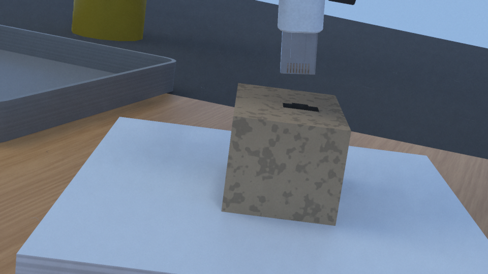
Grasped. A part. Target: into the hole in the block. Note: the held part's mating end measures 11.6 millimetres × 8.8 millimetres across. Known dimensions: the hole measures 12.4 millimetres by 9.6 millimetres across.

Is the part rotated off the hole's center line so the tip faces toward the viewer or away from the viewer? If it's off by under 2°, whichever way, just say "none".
away
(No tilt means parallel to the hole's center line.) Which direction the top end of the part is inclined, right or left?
It is inclined to the left.
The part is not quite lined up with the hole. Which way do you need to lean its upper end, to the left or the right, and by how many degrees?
To the right, 4°
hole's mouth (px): [300, 107]
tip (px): [297, 71]
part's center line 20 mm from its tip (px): [300, 13]
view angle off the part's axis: 72°
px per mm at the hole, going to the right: 2.9
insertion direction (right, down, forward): [-0.12, 0.96, 0.26]
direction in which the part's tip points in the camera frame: [-0.03, 0.92, 0.40]
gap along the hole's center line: 0.0124 m
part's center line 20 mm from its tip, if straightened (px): [305, 12]
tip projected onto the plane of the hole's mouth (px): [292, 107]
